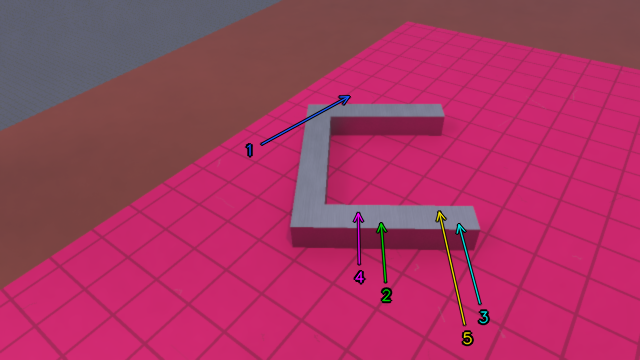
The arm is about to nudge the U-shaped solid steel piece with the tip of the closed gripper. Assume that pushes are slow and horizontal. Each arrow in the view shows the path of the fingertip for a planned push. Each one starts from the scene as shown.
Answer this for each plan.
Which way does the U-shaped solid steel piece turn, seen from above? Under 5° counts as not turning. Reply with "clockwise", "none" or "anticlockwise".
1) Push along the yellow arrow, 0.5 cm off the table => anticlockwise
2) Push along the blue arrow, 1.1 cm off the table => clockwise
